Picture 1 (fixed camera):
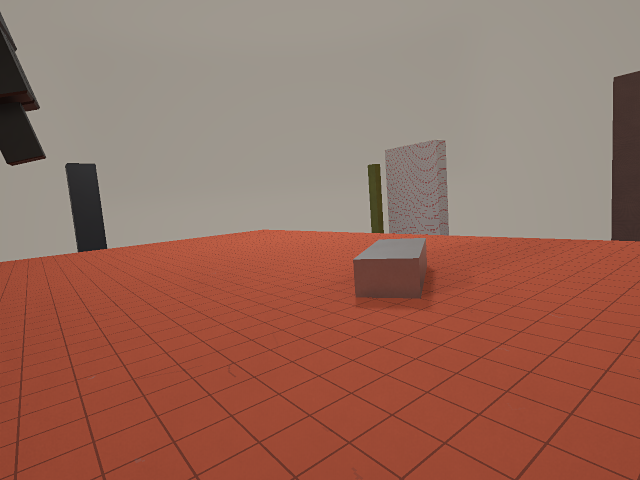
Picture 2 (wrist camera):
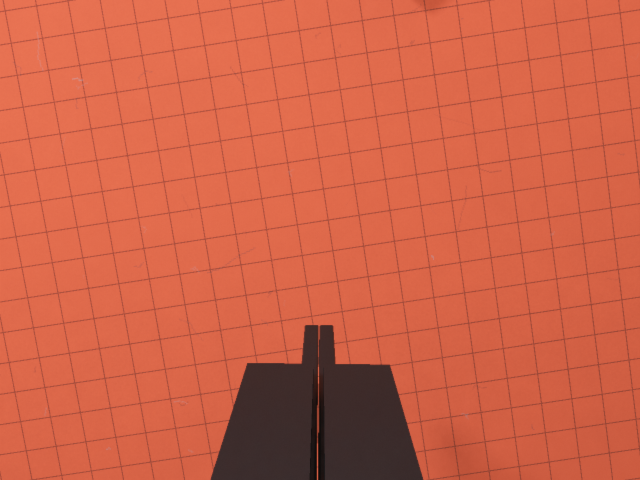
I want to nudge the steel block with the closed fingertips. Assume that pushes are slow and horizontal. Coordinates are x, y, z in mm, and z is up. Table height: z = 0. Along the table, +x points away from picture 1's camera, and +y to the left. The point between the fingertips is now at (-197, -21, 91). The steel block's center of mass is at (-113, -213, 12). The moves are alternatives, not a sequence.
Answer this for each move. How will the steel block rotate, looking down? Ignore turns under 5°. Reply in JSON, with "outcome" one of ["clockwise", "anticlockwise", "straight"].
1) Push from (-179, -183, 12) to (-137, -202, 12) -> {"outcome": "straight"}
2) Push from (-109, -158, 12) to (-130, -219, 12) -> {"outcome": "anticlockwise"}
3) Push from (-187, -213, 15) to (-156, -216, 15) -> {"outcome": "straight"}
